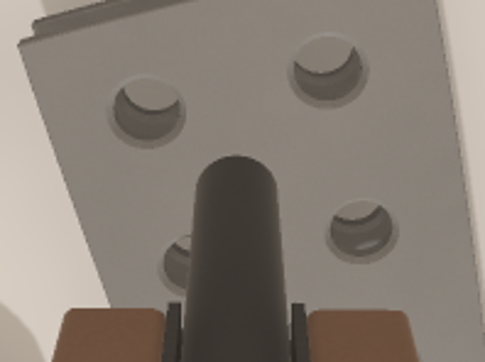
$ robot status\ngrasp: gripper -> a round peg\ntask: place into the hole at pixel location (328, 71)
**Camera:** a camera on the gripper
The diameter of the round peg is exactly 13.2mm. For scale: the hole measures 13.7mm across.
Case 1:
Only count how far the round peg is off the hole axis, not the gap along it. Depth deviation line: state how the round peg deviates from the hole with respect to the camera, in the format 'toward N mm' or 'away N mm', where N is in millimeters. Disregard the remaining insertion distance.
away 3.5 mm
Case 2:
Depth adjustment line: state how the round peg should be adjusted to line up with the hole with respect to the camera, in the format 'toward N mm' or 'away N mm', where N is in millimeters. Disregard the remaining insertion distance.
toward 3.5 mm
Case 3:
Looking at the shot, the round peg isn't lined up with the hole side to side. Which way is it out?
Left
